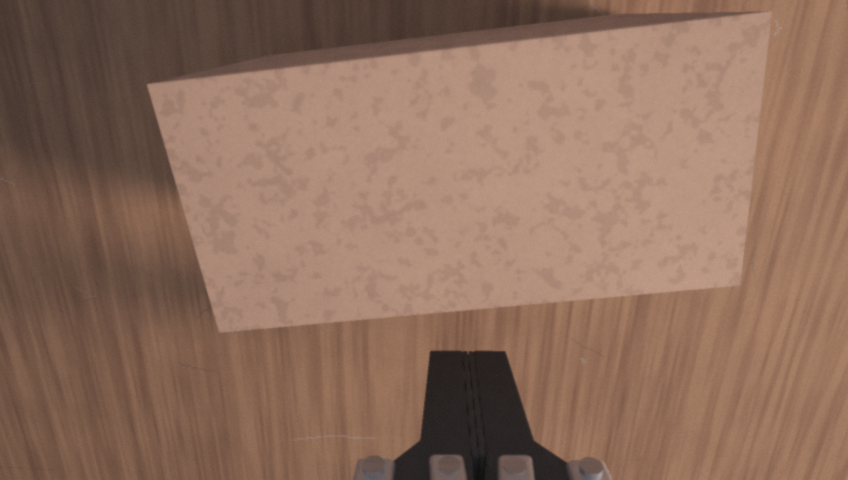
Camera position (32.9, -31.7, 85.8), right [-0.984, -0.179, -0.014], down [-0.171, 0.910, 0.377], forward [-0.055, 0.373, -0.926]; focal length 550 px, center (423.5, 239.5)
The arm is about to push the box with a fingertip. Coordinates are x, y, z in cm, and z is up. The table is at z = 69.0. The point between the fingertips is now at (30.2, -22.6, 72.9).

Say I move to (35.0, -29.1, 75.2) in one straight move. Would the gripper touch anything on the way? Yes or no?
Yes

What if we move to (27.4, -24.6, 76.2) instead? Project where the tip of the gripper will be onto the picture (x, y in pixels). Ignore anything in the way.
(622, 416)

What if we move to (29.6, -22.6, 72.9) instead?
(488, 379)
